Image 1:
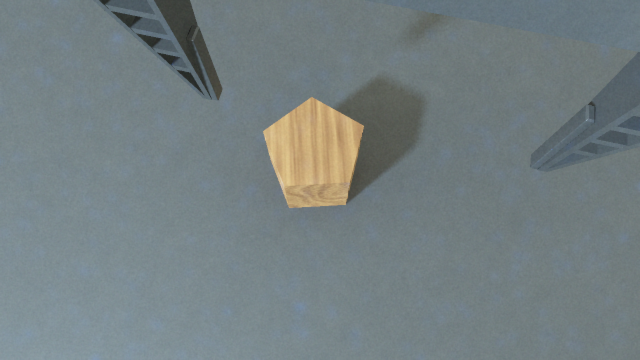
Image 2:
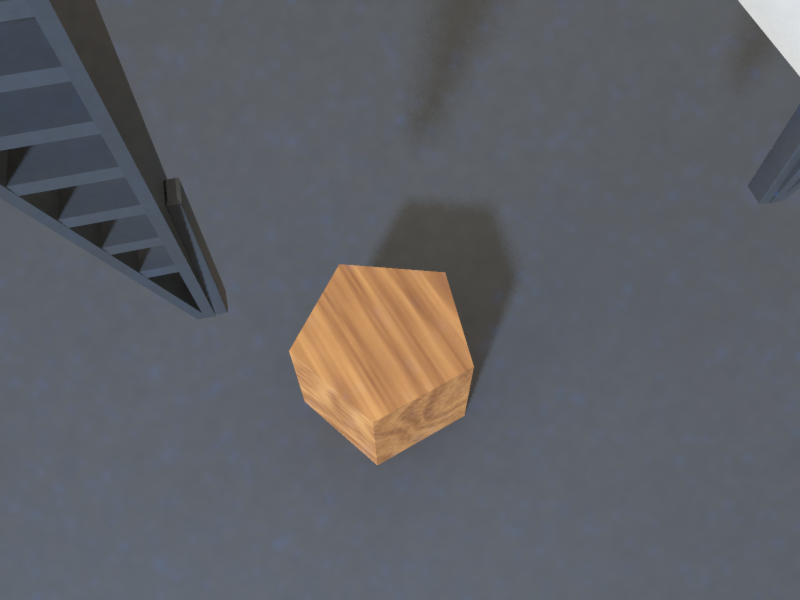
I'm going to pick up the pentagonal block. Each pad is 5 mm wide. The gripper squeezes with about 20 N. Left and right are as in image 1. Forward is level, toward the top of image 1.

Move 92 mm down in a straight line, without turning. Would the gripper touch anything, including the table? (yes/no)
yes
